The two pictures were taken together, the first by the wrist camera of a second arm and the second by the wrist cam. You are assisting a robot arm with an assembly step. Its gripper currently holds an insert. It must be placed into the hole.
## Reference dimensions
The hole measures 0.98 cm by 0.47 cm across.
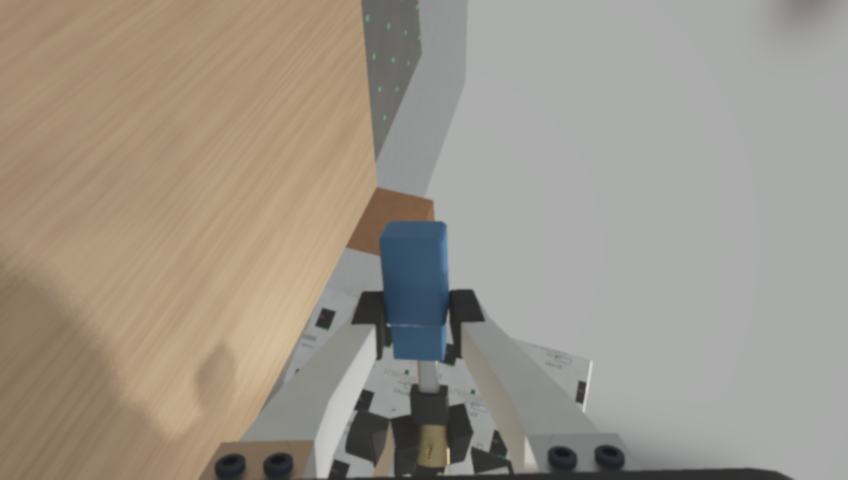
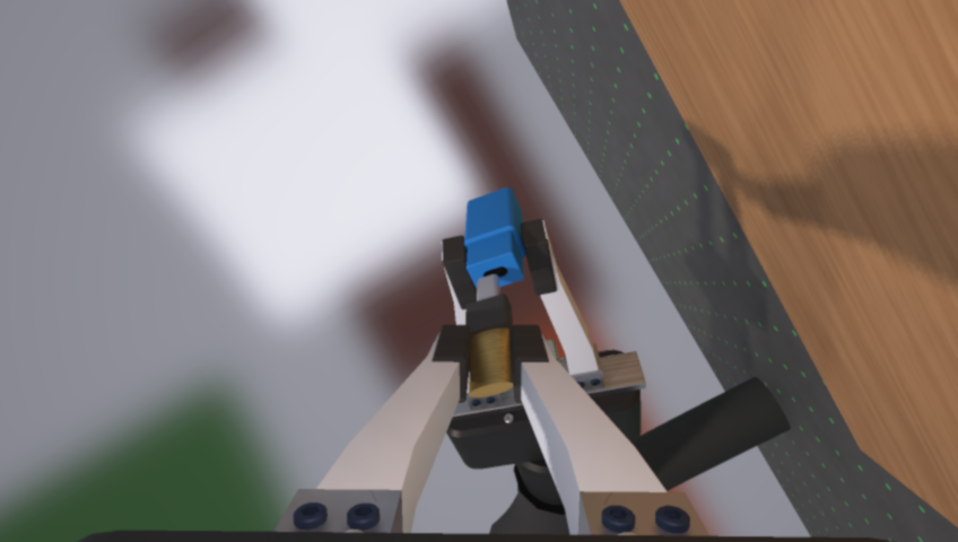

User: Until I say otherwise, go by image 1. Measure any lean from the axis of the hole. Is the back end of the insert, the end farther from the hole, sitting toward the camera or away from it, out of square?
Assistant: Toward the camera
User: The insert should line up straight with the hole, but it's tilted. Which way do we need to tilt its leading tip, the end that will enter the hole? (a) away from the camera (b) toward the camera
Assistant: b
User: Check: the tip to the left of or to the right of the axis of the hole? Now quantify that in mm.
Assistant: Right, 2.5 mm
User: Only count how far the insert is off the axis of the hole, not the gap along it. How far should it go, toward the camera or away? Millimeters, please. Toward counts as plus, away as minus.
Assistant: +1.8 mm
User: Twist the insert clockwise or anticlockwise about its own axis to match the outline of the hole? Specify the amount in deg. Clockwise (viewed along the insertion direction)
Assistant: Anticlockwise, 0.4 degrees
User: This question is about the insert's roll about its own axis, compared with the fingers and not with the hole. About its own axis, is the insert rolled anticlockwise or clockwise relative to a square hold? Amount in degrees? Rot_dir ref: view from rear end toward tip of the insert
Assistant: Anticlockwise, 21.0 degrees
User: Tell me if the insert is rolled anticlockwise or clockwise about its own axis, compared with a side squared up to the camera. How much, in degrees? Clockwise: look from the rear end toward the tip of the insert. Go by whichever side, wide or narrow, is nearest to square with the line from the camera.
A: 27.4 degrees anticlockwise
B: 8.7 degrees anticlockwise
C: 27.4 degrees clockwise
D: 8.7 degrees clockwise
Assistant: B
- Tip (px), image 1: (427, 358)
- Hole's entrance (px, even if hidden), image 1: (420, 350)
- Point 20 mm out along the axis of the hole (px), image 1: (423, 391)
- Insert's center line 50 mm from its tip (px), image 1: (432, 458)
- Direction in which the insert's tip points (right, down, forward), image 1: [-0.04, -0.93, -0.36]
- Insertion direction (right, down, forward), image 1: [-0.05, -0.91, -0.42]
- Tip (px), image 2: (488, 279)
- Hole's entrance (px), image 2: (495, 273)
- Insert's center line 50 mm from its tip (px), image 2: (490, 384)
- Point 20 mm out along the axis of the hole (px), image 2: (495, 306)
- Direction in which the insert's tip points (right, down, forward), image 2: [-0.01, -0.64, 0.77]
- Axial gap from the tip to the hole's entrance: 5.6 mm
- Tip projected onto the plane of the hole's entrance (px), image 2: (488, 270)
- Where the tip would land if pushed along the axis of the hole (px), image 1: (427, 346)
